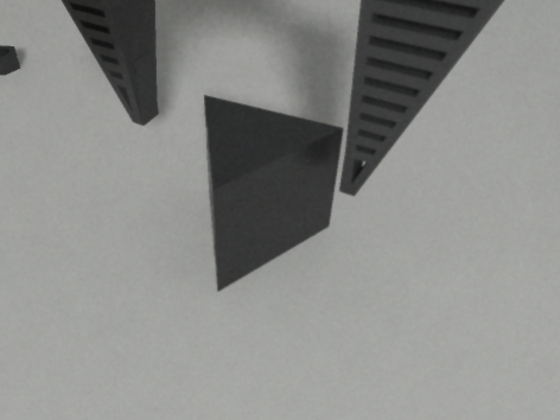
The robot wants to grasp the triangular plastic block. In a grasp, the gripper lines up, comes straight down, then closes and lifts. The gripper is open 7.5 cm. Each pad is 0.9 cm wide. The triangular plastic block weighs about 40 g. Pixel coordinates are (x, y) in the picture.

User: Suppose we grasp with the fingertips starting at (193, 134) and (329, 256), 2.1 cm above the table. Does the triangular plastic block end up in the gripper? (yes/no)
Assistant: yes
